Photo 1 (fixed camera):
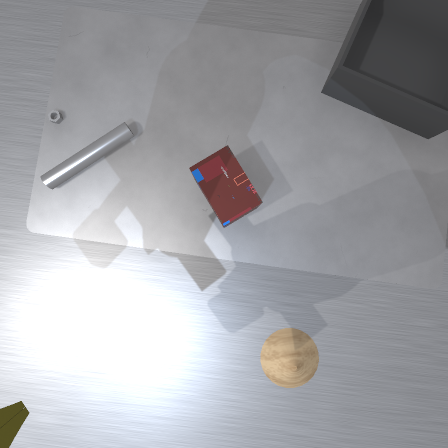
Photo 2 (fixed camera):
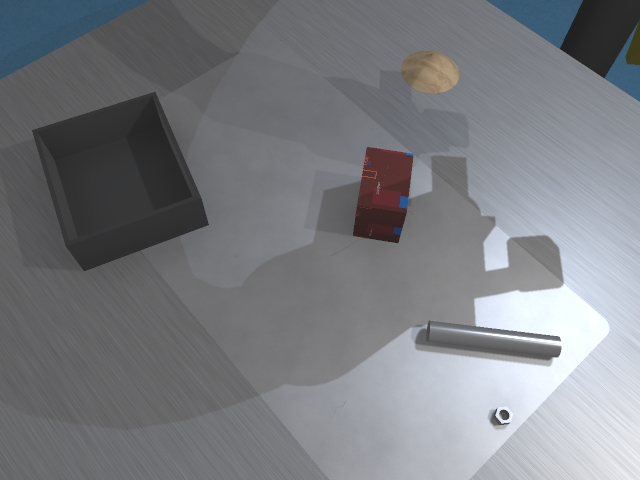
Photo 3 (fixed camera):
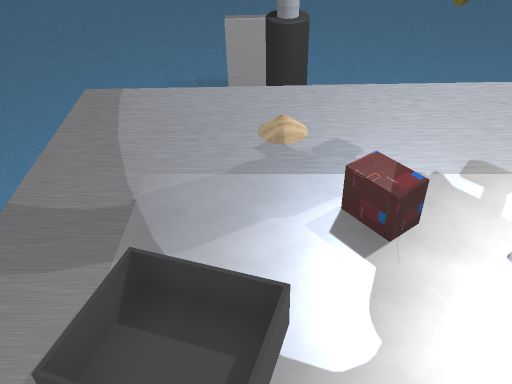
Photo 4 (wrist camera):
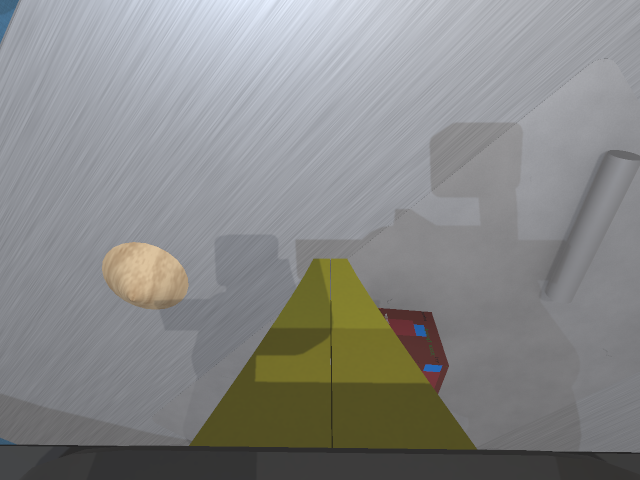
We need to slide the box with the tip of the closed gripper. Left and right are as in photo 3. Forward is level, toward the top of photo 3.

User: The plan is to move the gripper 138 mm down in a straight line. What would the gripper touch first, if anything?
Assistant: Nothing
